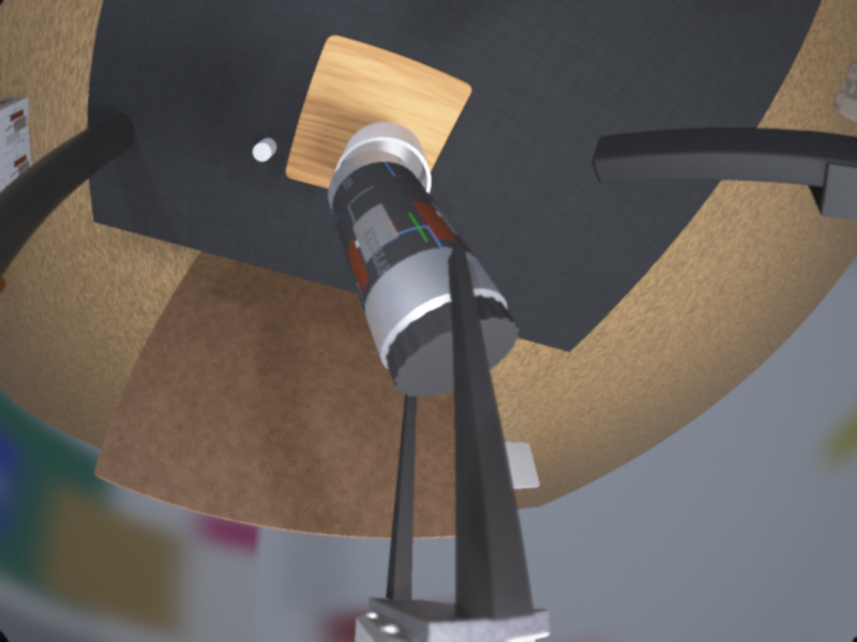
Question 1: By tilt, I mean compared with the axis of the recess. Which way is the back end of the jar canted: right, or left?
It's canted right.
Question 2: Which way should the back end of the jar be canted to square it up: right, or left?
It should be canted left.
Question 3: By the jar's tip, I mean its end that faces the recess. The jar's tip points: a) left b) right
a
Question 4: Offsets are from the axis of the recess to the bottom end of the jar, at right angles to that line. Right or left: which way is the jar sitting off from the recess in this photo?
left
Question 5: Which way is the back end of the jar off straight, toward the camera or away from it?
Away from the camera, by 5°.
